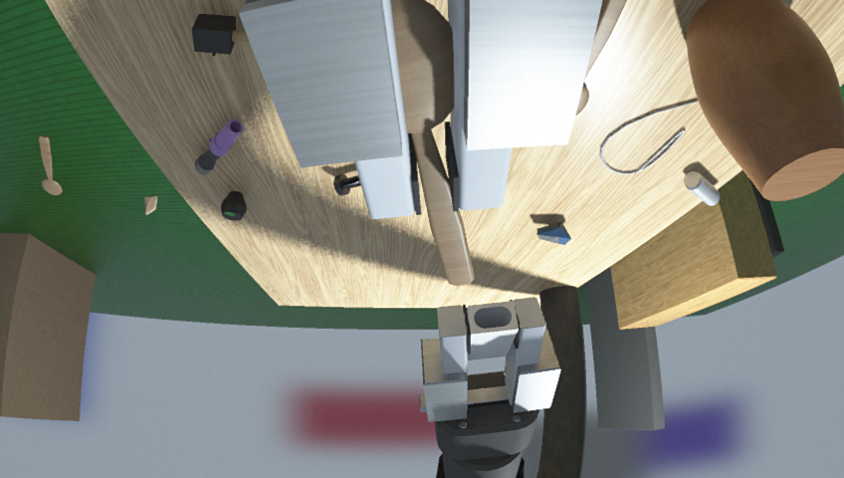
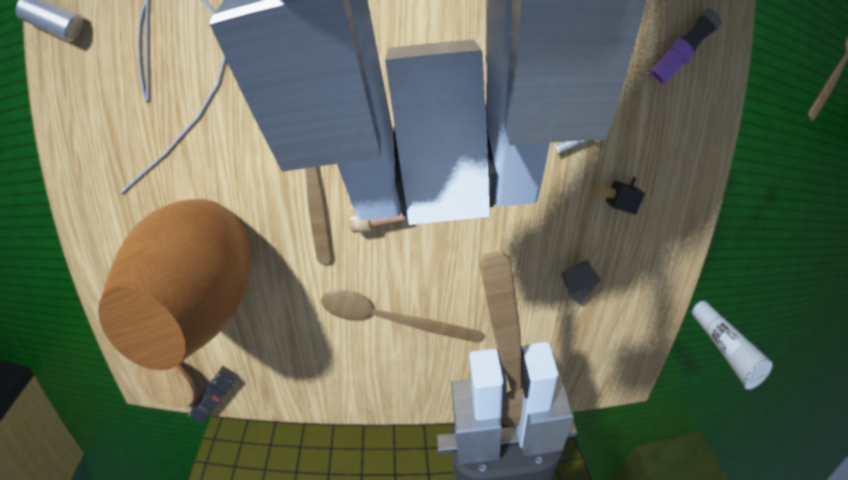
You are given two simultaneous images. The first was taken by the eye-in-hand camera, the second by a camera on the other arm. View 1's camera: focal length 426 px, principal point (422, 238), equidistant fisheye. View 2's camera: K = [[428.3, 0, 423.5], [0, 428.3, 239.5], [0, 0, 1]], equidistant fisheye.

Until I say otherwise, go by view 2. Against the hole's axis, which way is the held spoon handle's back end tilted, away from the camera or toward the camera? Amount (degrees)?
Away, 1°

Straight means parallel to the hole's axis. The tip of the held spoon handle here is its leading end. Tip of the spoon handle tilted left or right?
Left

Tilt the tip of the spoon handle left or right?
Right

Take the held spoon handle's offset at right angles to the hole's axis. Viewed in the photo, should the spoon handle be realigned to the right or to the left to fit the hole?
Left

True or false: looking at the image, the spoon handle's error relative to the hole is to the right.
True

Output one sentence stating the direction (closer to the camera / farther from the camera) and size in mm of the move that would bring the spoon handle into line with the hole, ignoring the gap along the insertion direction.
Move it 9.1 mm closer to the camera.

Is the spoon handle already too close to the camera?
No

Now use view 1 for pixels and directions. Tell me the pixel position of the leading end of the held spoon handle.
(462, 283)

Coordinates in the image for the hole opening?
(492, 317)

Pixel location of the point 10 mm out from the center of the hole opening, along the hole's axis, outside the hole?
(494, 309)

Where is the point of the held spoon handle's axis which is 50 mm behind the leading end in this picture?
(445, 221)

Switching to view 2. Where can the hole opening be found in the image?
(447, 206)

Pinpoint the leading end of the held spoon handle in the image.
(493, 253)

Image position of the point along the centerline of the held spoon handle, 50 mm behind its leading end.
(508, 338)

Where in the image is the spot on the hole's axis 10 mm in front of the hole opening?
(449, 232)

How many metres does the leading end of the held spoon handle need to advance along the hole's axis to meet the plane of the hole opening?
0.0271 m

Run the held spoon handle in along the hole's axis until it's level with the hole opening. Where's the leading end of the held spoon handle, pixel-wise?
(492, 189)

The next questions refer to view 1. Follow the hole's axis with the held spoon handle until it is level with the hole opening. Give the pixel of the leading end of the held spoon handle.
(460, 306)
